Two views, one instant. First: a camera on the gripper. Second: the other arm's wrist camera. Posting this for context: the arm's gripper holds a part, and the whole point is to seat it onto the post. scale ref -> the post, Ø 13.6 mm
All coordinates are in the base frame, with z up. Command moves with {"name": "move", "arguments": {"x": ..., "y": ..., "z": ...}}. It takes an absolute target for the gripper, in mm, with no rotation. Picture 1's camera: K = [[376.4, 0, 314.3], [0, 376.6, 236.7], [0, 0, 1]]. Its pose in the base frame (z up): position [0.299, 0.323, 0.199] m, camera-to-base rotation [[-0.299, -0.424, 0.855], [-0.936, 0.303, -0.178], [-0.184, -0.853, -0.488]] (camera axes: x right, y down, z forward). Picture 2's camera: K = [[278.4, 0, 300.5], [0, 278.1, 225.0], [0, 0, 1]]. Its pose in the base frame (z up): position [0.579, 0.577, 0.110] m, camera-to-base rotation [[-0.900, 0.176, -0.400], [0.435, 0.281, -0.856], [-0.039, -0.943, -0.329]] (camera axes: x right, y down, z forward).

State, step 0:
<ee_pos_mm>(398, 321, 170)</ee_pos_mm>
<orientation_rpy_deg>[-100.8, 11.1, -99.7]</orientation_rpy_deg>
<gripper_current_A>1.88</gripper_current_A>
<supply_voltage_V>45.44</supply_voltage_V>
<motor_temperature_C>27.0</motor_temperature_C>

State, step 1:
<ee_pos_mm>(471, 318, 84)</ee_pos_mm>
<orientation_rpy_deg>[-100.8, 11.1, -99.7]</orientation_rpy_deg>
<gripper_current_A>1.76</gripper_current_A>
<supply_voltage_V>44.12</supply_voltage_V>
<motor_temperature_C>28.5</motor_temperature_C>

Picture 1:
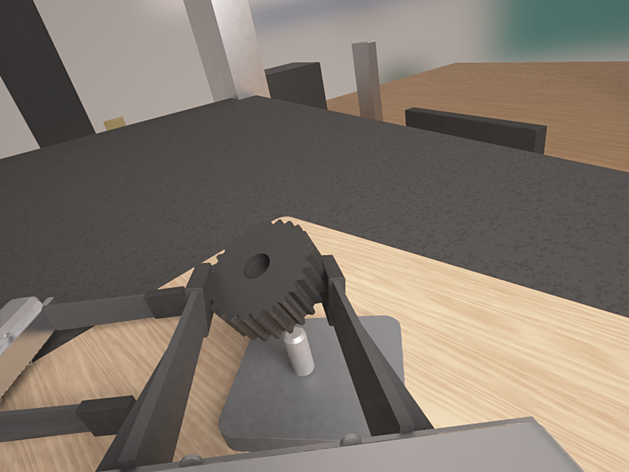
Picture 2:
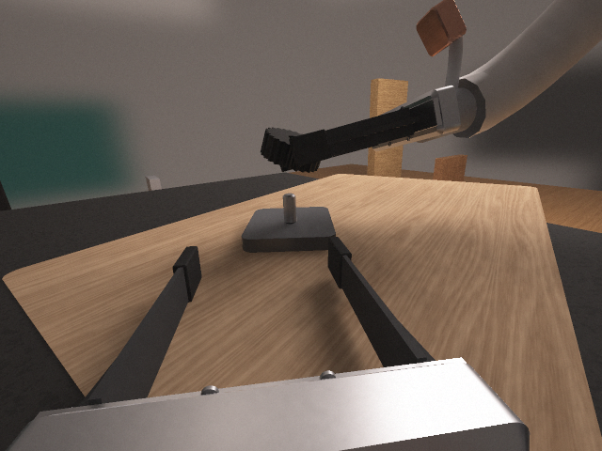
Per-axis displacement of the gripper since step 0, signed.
(73, -3, -86)
